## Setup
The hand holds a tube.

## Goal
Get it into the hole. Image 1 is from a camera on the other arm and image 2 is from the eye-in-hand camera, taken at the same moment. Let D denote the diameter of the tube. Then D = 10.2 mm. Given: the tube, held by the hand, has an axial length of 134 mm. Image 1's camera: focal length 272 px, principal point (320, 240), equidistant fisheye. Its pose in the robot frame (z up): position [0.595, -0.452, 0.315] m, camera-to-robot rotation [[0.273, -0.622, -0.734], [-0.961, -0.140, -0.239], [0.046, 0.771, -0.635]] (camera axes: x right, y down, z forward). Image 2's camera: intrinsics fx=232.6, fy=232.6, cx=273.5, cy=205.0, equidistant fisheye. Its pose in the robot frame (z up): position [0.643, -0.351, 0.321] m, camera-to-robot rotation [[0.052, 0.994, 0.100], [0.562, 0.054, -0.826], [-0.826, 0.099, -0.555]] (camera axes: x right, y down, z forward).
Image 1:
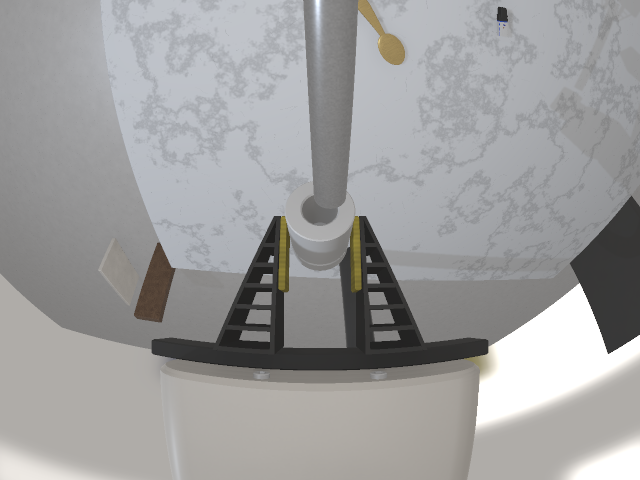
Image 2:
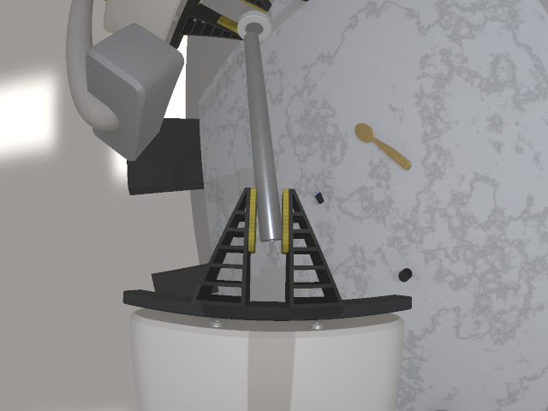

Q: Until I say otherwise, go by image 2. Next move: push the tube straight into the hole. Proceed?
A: Not yet. Swing the tube's rear end 8° left and 2° closer to the camera, pivoting on its tip. Move the tube 1 mm right and 3 mm closer to the camera. Then slide it straight in.
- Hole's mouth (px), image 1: (319, 208)
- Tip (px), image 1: (329, 196)
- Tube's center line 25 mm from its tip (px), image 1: (330, 131)
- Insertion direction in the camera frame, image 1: [0.00, 0.41, 0.91]
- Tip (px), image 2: (251, 37)
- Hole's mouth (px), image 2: (254, 29)
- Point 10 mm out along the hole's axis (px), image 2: (253, 36)
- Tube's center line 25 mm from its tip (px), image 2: (253, 59)
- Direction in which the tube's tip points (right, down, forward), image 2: [-0.11, -0.97, 0.22]
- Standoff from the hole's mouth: 7 mm
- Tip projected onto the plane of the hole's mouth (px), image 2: (252, 32)
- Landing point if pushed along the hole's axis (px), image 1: (329, 207)

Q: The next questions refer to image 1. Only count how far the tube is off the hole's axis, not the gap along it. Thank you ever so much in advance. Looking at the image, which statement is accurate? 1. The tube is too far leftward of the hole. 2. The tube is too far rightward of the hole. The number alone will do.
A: 2

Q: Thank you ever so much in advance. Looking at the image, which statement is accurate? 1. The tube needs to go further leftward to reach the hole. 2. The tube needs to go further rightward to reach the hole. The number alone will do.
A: 1
